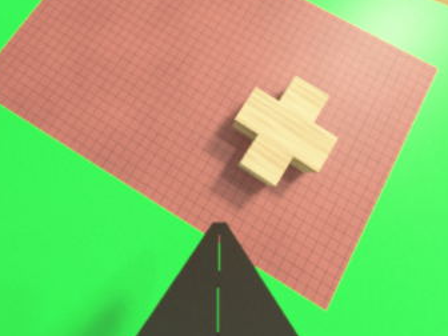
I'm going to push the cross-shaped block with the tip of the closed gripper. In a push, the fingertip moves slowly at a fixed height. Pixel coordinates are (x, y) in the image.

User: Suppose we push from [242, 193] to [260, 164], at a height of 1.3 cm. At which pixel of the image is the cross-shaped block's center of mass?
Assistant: [281, 132]

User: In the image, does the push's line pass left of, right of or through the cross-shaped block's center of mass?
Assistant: Through it

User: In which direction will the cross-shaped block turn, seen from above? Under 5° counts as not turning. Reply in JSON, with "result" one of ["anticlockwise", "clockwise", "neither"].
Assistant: {"result": "neither"}
